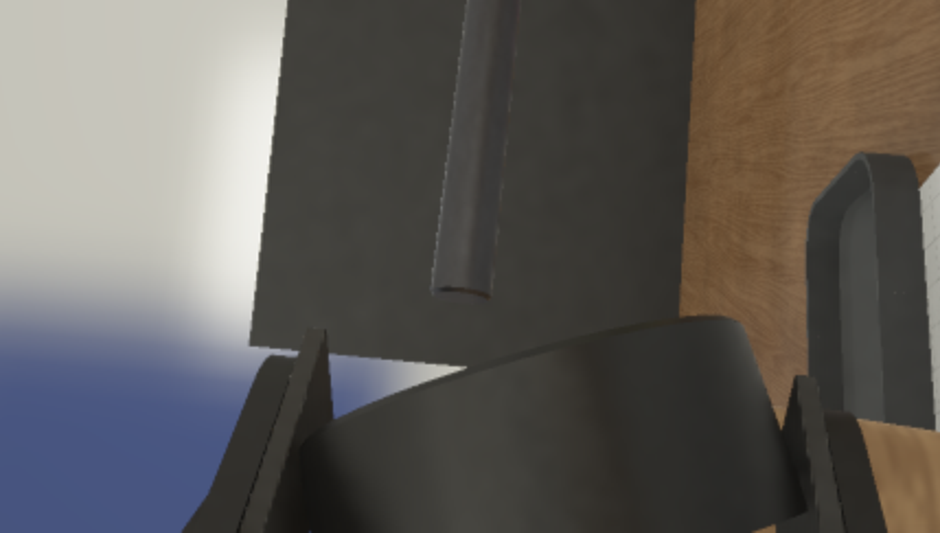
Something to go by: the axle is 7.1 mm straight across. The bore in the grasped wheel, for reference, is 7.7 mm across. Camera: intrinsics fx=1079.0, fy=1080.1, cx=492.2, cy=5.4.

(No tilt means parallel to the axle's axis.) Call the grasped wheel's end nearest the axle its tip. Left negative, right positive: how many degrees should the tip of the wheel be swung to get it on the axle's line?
21°

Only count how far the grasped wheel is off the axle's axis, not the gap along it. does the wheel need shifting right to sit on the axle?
no
